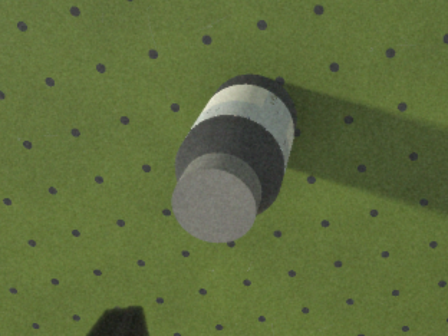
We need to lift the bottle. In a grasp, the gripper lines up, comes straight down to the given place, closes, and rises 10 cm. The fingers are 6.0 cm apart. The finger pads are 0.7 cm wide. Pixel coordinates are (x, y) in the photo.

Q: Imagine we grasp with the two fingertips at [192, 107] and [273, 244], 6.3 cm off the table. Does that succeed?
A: Yes
